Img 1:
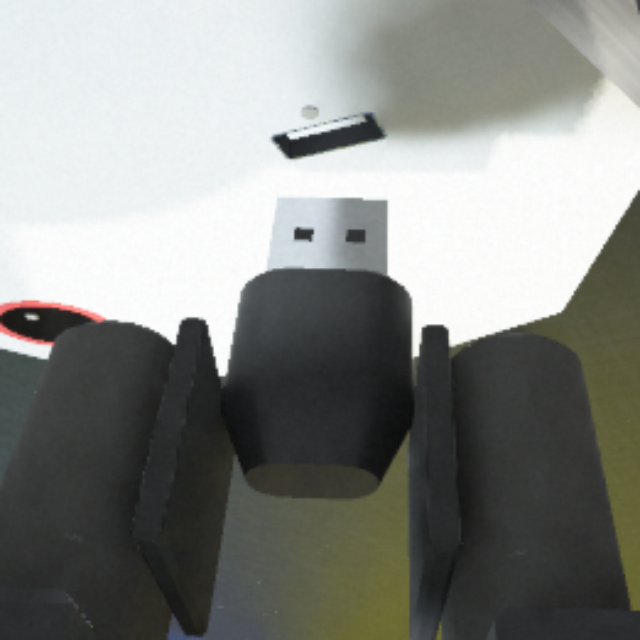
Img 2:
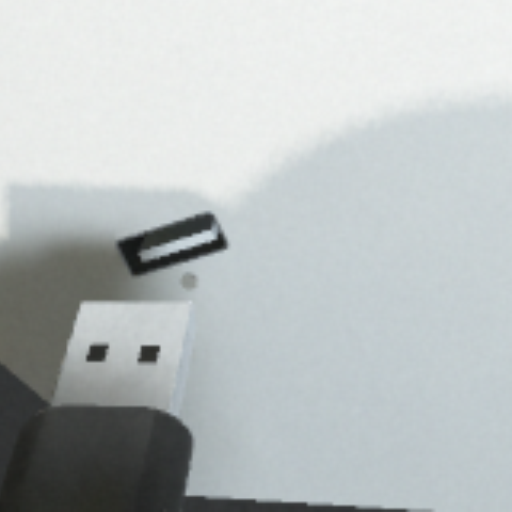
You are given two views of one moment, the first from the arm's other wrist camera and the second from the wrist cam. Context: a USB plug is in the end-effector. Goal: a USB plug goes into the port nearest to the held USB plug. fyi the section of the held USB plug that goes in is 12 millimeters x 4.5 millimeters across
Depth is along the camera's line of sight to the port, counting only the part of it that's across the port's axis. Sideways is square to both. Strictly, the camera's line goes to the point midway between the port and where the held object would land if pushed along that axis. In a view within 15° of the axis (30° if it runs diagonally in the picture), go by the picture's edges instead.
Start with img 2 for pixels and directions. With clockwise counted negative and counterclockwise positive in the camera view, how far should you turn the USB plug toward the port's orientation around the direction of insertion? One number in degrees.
+21.7°
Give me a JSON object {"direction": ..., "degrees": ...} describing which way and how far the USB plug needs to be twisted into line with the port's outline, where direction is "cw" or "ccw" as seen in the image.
{"direction": "ccw", "degrees": 21.7}
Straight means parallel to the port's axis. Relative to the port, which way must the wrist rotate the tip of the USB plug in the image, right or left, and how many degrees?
Right, 6.7 degrees
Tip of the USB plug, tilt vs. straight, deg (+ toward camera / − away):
12.4°
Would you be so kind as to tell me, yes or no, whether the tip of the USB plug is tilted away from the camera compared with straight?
No
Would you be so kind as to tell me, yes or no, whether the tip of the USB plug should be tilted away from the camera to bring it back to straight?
Yes
